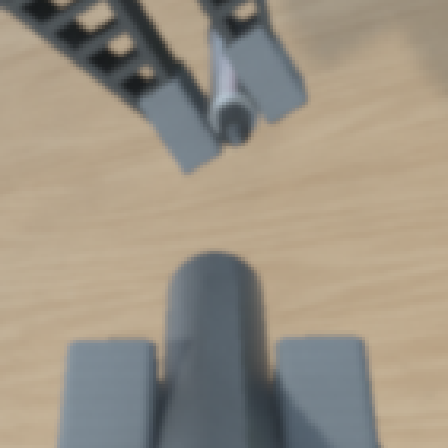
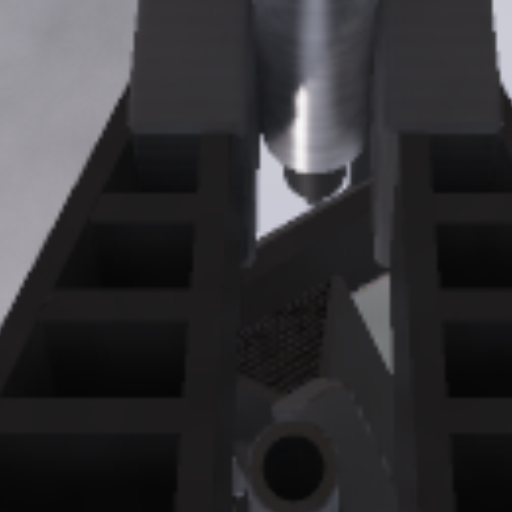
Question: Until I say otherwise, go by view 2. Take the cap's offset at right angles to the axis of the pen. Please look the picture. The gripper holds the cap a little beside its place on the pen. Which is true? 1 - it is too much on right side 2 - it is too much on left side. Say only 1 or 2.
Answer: 2

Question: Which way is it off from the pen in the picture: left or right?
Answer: Left

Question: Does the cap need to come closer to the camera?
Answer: No.
